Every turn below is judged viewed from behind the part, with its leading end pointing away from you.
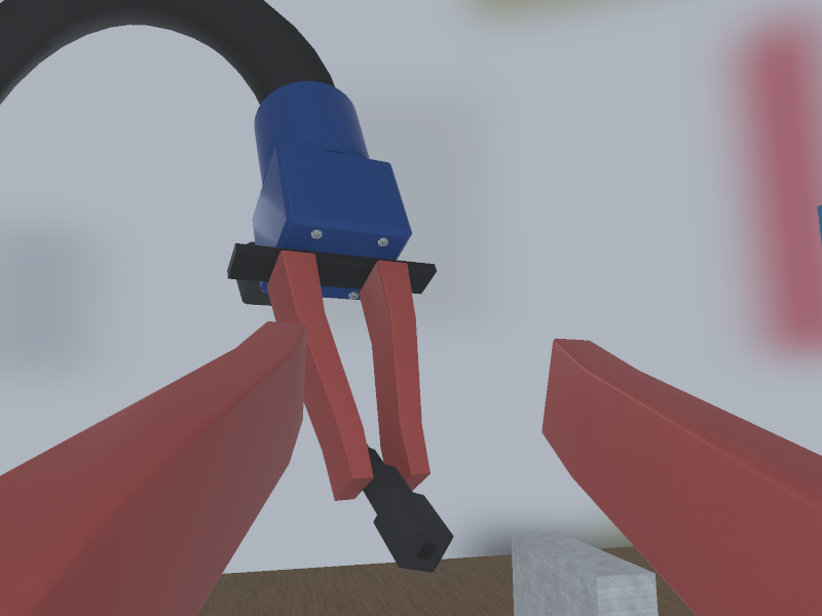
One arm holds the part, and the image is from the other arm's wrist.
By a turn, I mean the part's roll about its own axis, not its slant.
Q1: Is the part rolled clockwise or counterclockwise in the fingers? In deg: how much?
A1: Counterclockwise, 18 degrees
